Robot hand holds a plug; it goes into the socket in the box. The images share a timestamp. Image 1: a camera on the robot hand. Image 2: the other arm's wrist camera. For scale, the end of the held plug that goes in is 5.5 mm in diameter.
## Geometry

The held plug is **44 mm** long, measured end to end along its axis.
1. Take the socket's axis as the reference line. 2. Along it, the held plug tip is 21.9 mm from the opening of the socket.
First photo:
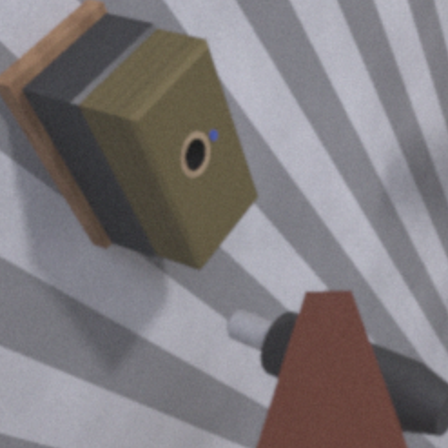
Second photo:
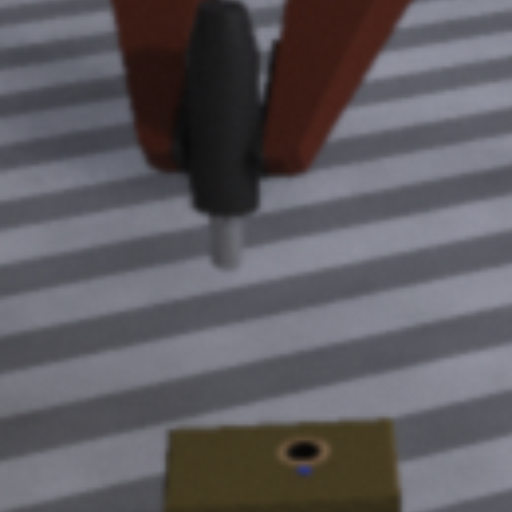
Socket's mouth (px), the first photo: (195,154)
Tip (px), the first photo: (234,323)
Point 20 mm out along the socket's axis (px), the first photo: (283,180)
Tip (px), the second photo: (226,266)
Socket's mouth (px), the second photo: (303,451)
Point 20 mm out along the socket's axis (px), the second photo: (296,347)
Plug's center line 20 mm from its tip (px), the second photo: (224,151)
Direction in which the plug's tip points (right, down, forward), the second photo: [-0.06, 0.82, 0.58]
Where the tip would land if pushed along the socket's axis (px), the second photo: (237,377)
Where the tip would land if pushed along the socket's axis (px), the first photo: (138,287)
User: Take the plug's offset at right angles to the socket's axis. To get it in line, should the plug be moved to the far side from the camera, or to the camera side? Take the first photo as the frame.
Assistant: To the far side from the camera, 4.9 mm.
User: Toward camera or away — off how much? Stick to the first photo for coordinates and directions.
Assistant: 4.9 mm toward the camera.
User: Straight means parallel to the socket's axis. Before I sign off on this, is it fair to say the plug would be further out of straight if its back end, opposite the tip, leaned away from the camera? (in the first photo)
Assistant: No
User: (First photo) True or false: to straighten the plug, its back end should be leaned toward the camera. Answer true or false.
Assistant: false
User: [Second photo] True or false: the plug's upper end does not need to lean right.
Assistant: true
